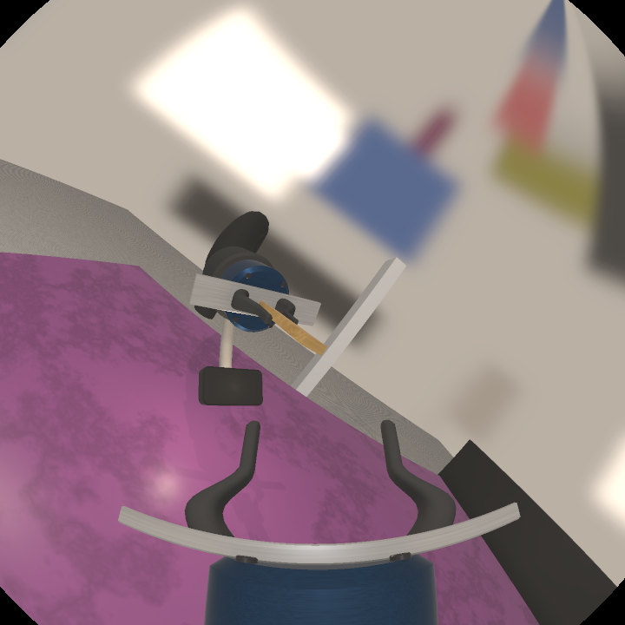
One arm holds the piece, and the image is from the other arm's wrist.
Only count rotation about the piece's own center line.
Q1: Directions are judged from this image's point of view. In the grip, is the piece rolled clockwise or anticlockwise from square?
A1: clockwise

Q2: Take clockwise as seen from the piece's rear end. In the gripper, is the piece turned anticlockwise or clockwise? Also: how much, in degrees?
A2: anticlockwise, 18°

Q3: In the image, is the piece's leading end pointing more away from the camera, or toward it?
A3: toward

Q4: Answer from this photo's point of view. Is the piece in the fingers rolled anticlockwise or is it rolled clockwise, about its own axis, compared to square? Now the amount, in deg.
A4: clockwise, 18°
